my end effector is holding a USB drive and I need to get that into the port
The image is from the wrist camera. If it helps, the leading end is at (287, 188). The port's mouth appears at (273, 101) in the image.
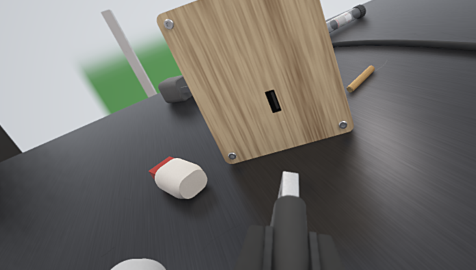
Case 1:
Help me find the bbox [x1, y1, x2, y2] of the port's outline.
[264, 89, 281, 113]
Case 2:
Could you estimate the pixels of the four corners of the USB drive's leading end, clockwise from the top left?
(283, 170), (298, 173), (291, 204), (276, 202)
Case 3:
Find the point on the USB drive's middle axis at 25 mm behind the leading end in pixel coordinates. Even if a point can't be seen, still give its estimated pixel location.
(285, 264)
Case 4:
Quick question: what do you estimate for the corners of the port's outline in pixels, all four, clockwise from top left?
(264, 92), (273, 89), (281, 110), (272, 113)
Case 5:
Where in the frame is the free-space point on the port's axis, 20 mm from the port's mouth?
(270, 119)
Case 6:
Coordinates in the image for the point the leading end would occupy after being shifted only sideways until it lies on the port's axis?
(260, 194)
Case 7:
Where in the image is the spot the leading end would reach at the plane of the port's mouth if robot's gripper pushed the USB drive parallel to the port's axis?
(289, 97)
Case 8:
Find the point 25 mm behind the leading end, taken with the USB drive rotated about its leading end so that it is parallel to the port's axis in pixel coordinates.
(285, 264)
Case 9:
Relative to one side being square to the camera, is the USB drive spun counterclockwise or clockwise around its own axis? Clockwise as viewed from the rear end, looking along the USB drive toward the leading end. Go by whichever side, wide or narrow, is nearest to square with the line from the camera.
Clockwise
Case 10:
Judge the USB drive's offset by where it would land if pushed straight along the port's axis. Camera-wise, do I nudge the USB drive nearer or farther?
farther
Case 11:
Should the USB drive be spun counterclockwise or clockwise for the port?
Counterclockwise
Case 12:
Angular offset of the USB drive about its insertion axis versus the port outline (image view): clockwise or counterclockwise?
clockwise
